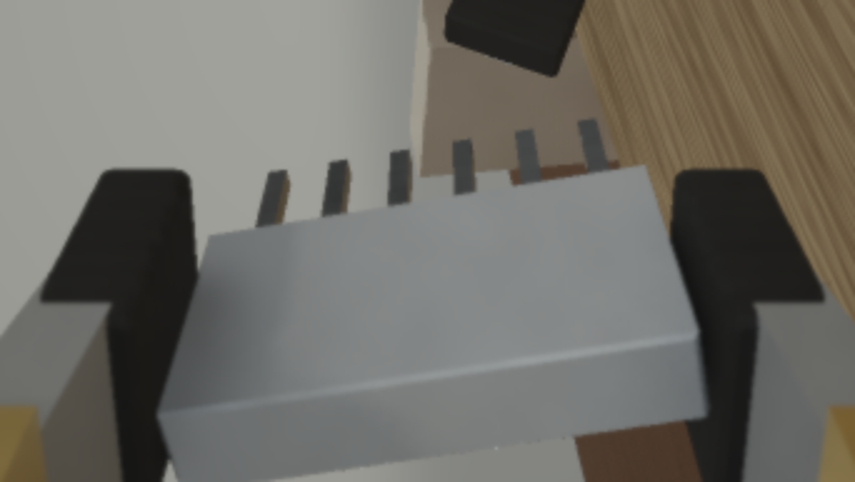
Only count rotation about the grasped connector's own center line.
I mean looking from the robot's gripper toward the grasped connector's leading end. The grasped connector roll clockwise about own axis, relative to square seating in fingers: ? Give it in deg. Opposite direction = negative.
-11
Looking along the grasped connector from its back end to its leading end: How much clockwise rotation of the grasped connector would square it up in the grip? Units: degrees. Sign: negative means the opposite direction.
11
